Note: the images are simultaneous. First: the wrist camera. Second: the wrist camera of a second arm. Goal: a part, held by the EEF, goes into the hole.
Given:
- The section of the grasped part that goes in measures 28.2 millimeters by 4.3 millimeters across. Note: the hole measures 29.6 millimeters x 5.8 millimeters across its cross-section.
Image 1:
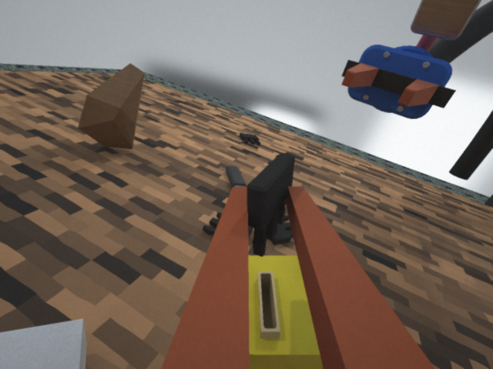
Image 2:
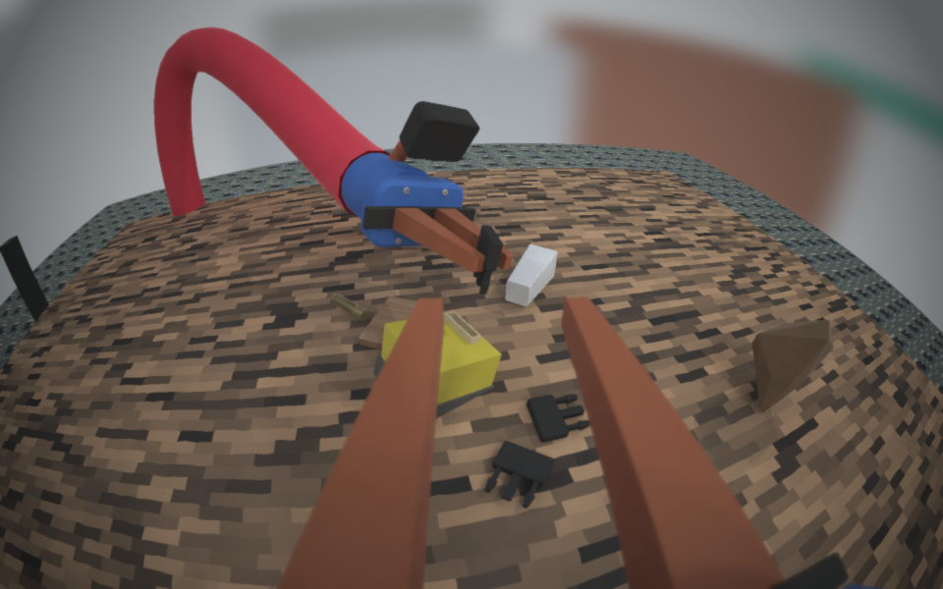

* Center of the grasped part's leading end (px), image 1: (269, 236)
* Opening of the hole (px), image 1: (267, 297)
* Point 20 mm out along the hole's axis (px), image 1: (269, 269)
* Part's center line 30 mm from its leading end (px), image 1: (273, 177)
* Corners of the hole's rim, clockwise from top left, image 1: (260, 273), (271, 273), (277, 328), (263, 328)
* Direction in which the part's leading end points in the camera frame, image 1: [0.01, 0.86, 0.51]
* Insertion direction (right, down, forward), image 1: [0.00, 0.87, 0.50]
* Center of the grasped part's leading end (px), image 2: (479, 284)
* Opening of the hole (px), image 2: (462, 324)
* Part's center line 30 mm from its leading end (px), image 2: (490, 239)
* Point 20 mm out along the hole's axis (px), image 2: (468, 298)
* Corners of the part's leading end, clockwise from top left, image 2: (473, 275), (479, 276), (486, 294), (479, 293)
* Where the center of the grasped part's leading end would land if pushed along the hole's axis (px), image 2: (468, 329)
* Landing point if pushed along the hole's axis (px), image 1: (266, 285)

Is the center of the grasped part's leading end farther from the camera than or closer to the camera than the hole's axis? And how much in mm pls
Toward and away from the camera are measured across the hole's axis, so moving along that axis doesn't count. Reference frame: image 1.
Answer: Farther, 6.7 mm

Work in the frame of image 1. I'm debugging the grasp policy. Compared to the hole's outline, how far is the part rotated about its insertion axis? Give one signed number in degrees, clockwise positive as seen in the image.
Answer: 28°

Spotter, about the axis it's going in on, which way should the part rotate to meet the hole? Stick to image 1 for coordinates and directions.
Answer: Counterclockwise

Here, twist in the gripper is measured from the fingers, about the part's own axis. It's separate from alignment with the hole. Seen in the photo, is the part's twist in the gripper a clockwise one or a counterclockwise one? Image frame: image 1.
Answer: It's a clockwise twist.

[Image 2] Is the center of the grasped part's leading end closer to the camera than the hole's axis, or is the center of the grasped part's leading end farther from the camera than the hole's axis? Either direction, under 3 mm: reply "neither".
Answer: Closer

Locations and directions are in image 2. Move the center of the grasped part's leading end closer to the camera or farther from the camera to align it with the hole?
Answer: Farther
